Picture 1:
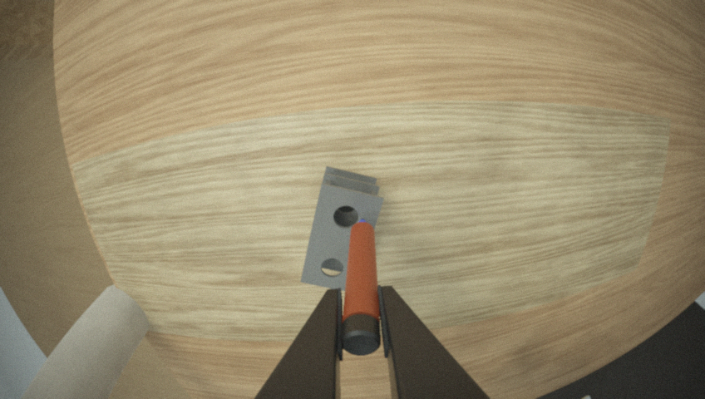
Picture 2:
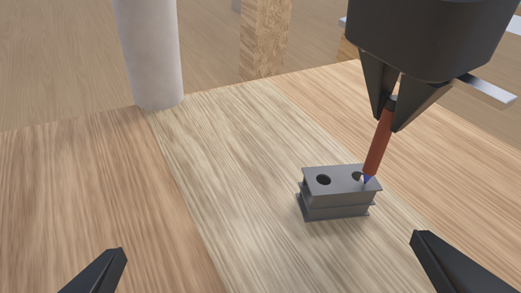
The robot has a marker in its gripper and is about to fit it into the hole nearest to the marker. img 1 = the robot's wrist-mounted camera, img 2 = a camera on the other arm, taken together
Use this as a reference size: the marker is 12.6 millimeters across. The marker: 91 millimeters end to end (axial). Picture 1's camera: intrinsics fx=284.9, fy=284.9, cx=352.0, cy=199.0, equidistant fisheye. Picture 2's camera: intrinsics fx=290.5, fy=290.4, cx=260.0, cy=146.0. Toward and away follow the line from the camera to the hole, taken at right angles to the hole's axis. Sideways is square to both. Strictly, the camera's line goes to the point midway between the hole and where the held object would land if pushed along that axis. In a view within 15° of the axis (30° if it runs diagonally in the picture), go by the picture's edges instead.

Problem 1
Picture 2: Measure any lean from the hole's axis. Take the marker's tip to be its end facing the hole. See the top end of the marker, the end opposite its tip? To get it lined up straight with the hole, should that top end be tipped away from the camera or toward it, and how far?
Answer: Toward the camera, 2 degrees.

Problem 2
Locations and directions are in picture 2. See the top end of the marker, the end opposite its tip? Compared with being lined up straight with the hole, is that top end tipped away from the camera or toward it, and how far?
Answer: Away from the camera, 2 degrees.

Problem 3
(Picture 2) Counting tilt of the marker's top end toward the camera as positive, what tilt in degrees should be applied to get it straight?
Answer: 2°

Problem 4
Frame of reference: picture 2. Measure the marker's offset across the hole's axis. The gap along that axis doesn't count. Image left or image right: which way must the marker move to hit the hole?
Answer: Image left

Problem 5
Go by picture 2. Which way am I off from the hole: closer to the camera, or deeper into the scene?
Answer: Closer to the camera.

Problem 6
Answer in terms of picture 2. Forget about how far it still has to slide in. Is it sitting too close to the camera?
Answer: Yes

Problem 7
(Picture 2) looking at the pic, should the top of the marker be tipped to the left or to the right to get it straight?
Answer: right

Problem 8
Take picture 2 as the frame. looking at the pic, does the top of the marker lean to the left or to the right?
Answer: left

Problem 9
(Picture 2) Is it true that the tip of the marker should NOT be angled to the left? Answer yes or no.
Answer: no
